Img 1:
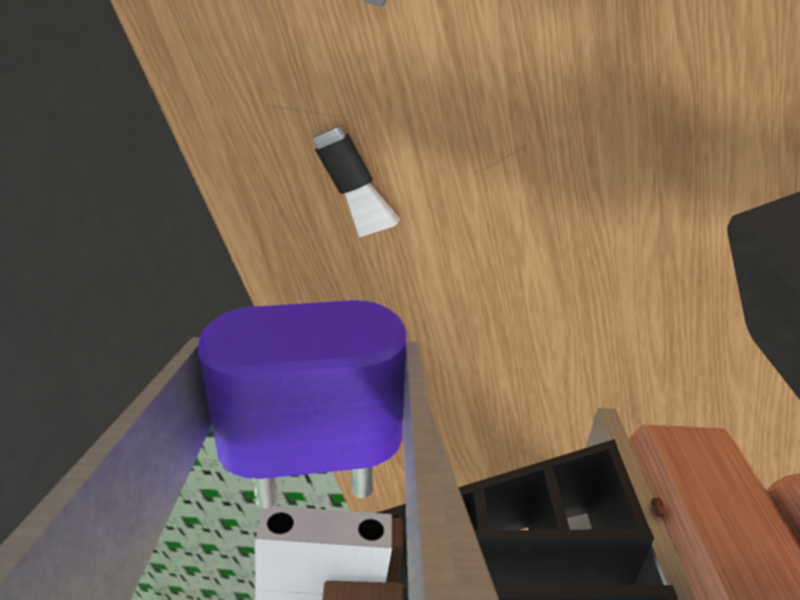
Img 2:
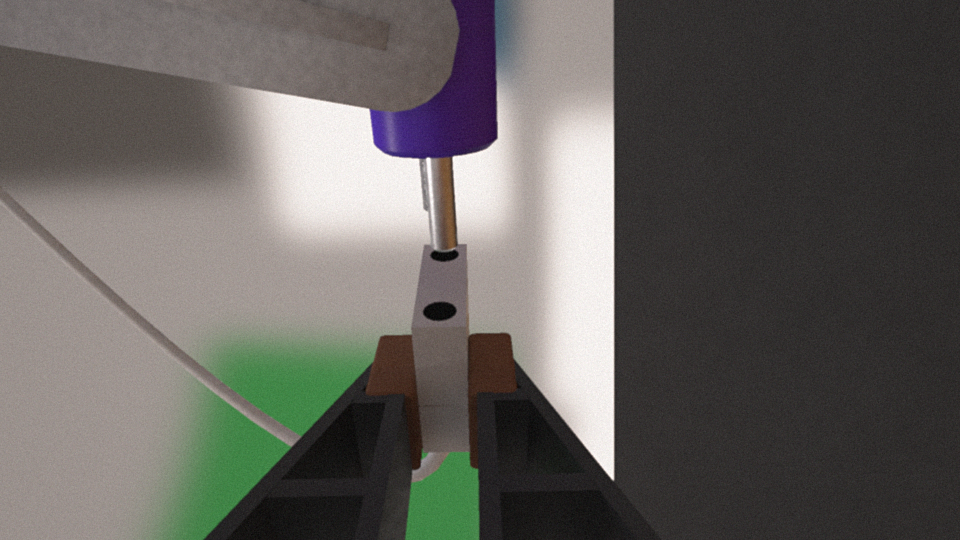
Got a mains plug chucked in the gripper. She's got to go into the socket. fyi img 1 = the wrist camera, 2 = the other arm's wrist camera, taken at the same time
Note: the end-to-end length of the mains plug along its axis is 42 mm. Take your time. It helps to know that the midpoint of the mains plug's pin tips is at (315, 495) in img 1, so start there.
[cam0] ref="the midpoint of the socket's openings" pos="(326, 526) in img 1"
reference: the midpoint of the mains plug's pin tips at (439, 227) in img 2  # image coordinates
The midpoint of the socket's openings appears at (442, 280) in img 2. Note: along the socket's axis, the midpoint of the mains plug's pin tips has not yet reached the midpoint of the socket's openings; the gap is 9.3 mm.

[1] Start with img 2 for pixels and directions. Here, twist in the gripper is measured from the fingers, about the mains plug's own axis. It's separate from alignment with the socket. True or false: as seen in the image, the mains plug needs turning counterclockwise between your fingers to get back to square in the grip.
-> False
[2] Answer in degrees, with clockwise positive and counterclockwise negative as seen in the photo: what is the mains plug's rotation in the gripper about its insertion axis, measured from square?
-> -8°
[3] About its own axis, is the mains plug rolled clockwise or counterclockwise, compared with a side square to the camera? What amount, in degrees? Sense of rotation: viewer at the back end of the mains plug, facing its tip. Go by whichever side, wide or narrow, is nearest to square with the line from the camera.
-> Counterclockwise, 4°
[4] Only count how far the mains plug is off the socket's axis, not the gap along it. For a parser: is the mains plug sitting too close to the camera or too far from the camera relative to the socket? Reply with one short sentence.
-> It is too far from the camera.
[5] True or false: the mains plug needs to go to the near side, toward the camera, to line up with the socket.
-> True
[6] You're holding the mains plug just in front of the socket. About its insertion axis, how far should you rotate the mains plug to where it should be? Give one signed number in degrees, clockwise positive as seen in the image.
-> +8°
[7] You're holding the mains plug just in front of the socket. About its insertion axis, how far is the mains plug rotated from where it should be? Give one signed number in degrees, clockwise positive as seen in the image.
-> -8°
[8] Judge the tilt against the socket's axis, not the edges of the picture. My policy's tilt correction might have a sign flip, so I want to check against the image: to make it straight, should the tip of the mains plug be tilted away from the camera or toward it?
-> The tip should be tilted away from the camera.
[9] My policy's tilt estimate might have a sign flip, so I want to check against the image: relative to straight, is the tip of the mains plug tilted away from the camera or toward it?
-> The tip is tilted toward the camera.
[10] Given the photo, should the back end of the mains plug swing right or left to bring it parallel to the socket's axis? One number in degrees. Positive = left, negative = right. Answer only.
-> -1
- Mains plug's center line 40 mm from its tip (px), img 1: (304, 337)
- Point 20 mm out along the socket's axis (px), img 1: (332, 458)
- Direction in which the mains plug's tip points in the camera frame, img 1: [-0.03, 0.83, 0.56]
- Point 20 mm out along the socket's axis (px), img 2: (436, 174)
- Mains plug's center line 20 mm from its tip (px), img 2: (430, 109)
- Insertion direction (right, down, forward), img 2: [0.01, 0.86, 0.51]
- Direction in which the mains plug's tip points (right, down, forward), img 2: [0.04, 0.90, 0.43]
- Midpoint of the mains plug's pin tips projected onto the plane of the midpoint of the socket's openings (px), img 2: (441, 272)
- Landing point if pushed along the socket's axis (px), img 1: (313, 526)
